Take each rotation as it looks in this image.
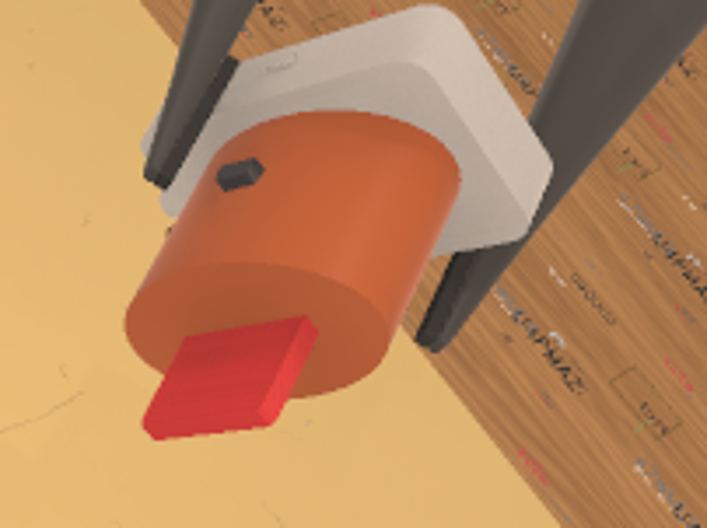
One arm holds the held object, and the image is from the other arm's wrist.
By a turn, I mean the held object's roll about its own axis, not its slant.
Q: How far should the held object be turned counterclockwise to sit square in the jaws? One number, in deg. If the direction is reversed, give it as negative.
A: +30
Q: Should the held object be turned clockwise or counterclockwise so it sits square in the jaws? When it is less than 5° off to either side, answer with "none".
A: Counterclockwise
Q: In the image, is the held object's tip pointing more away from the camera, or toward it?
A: Toward
